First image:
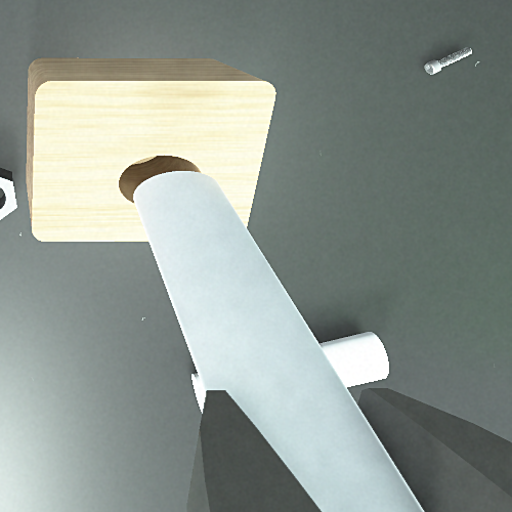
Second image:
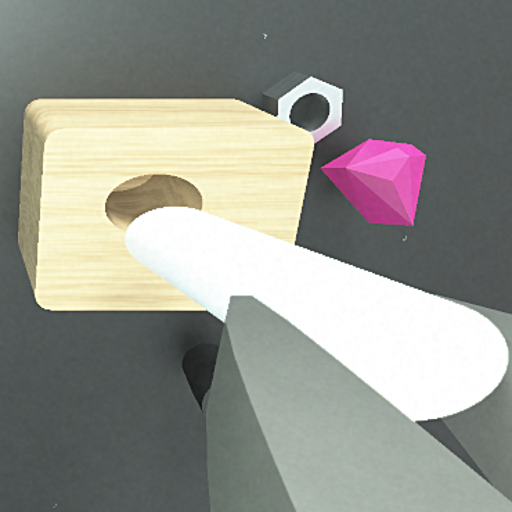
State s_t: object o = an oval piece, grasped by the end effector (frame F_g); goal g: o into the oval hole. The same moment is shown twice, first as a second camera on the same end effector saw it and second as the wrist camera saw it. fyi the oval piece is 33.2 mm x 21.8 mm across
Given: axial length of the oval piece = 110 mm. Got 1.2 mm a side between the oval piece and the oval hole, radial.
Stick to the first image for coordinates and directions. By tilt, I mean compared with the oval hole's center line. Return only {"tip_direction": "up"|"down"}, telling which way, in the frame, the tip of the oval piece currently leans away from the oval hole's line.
{"tip_direction": "up"}

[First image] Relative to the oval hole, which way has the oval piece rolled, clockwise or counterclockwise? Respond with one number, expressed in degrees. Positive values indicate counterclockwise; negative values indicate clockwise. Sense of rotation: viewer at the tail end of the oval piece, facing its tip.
0

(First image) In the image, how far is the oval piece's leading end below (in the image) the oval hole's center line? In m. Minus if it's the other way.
-0.0042

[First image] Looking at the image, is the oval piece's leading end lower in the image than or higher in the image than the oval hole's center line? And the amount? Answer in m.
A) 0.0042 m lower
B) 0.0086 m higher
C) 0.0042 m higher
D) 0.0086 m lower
C

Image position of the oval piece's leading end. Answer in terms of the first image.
(176, 194)

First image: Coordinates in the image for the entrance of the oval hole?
(160, 182)

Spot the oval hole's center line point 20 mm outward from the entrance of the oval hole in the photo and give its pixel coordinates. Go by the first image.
(176, 203)

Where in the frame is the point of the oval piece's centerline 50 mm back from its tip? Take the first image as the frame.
(227, 297)

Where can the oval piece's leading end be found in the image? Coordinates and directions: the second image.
(174, 238)

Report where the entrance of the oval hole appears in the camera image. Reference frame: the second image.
(153, 205)

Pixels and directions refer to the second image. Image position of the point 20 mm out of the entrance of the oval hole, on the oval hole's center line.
(172, 226)

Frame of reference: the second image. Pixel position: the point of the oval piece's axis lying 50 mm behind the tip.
(243, 274)

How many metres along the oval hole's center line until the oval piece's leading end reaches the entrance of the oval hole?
0.0209 m

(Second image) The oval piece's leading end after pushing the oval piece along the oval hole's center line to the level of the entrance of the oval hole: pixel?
(154, 216)

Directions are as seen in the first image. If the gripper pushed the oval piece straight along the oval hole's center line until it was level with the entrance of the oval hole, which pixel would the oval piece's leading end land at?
(160, 173)
